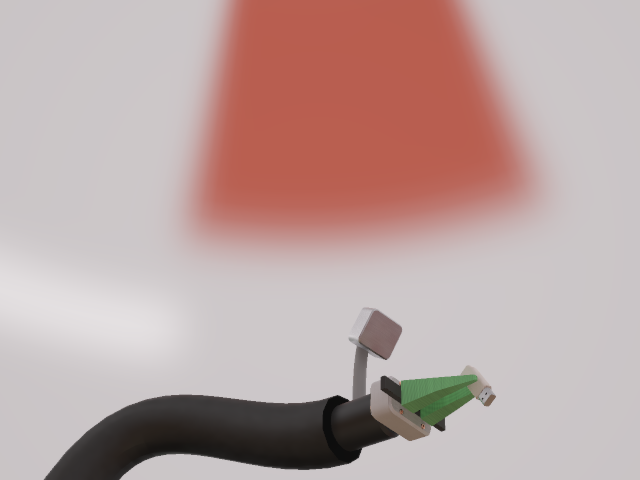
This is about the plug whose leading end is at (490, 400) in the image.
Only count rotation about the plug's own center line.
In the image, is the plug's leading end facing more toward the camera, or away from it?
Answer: Toward
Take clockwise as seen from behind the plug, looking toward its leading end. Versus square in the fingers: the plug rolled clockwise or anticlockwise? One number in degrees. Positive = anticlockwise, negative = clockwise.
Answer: -16
